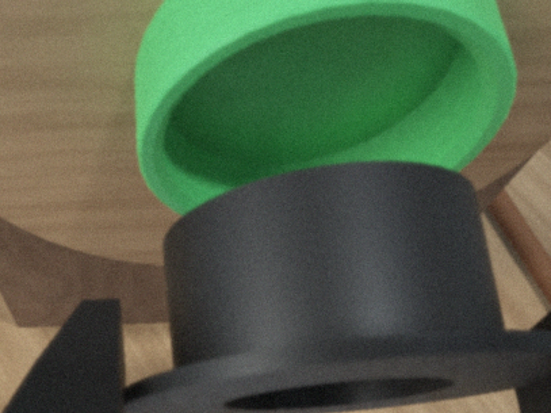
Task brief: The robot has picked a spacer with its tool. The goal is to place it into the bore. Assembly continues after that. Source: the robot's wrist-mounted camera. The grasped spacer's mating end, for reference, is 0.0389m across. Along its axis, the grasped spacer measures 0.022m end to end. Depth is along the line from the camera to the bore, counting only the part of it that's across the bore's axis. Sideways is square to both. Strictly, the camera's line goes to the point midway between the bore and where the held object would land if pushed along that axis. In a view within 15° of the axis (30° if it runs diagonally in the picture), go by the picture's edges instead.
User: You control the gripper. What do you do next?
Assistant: Swing the spacer's rear end 8° toward the viewer, pivoting on its leading end. Shift the spacer 2.2 mm to the right and 4.9 mm toward the viewer. Then push it straight in.
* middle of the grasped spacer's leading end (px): x=309, y=233
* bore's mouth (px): x=314, y=147
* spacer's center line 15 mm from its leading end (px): x=325, y=344

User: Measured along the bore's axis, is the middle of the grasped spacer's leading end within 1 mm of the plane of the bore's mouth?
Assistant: no
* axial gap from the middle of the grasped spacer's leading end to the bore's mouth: 9.5 mm
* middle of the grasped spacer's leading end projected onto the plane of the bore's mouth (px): x=300, y=172
